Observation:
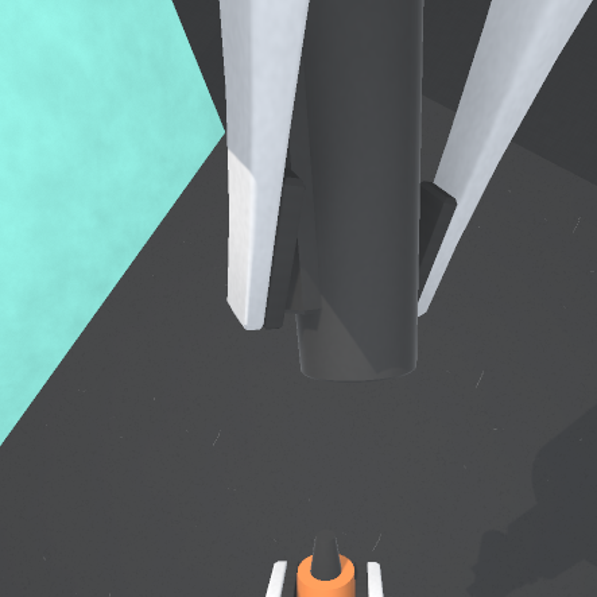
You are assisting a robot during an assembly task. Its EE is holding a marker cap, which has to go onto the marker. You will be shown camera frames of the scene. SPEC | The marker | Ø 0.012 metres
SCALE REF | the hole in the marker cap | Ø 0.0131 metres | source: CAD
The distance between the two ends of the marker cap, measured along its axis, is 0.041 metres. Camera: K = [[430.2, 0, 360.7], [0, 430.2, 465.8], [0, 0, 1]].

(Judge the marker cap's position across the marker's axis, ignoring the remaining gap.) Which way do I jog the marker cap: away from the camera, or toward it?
away

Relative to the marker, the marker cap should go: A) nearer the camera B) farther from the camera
B

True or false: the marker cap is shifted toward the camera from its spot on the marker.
True

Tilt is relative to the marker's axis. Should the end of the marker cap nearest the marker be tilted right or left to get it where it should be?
left

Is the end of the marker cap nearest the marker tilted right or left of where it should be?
right

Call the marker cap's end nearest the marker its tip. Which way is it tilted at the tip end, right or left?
right

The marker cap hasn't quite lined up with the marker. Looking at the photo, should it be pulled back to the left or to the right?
It should be pulled back to the left.
